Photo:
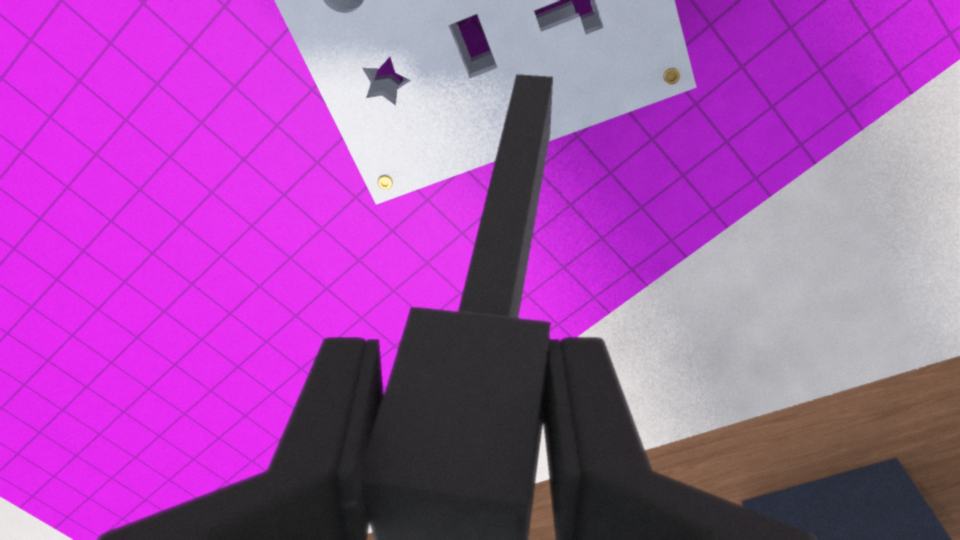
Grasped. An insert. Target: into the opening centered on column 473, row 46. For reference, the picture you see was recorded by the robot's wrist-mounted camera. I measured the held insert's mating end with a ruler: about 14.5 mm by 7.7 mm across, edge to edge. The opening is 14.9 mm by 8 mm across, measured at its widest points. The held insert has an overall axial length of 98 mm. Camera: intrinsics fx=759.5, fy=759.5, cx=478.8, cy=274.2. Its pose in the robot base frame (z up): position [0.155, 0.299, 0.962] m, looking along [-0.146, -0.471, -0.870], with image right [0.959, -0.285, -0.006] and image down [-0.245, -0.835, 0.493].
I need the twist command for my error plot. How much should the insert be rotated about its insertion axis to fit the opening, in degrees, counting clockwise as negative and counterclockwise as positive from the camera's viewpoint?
21°

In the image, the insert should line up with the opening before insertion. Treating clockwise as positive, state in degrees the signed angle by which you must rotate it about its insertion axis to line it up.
-21°

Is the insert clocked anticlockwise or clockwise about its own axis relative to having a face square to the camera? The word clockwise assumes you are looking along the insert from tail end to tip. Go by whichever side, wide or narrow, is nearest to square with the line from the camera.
anticlockwise

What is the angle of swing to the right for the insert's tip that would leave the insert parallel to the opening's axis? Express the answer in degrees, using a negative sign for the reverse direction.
-9

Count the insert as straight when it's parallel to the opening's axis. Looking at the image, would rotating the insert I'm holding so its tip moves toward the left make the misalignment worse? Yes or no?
No

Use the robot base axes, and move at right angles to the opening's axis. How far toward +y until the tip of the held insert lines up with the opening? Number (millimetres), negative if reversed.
6

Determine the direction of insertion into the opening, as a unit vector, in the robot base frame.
[0.00, 0.00, -1.00]

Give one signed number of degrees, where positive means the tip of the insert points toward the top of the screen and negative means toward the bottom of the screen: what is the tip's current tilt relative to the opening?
17

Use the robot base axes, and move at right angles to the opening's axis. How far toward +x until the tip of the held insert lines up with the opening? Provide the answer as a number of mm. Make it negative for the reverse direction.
-12

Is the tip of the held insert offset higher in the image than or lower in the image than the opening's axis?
lower

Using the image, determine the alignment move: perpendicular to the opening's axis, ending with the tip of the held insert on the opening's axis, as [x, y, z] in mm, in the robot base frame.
[-12.3, 6.1, 0.0]
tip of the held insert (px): [533, 105]
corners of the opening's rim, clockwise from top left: [448, 25], [477, 13], [497, 67], [469, 78]
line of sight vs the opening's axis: 13°
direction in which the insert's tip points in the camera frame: [0.16, -0.71, 0.68]
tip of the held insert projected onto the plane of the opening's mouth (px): [524, 56]
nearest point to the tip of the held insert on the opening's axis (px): [470, 94]
